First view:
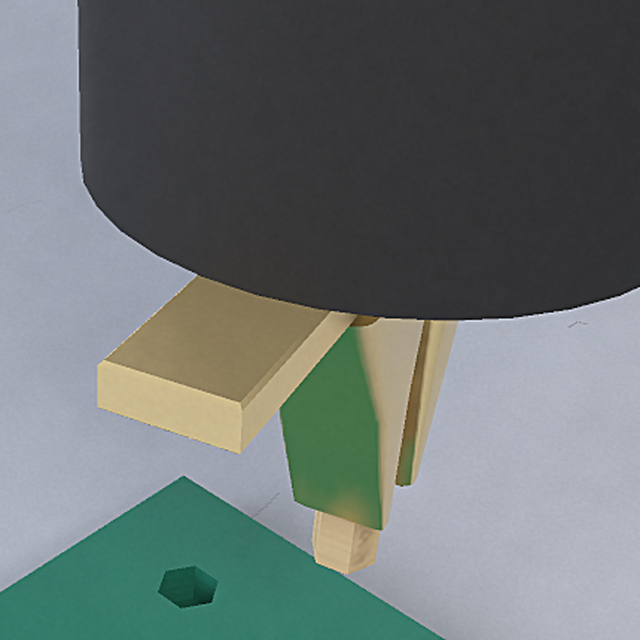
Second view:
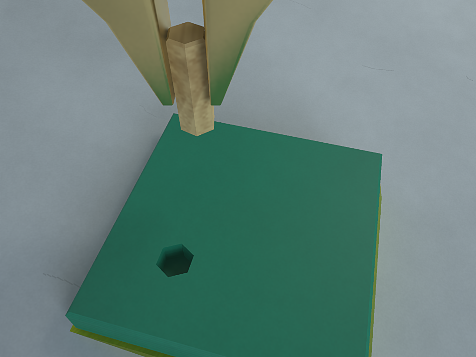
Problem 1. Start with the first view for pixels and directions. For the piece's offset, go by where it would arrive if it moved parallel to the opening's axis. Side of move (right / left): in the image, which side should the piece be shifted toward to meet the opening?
Left

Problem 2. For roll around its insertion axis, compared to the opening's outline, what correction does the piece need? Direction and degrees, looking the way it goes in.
Clockwise 15°

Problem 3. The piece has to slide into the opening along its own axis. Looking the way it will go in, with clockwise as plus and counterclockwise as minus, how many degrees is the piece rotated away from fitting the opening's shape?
-15°

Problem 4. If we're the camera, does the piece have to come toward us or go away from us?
away from us

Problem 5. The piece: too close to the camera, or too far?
Too close
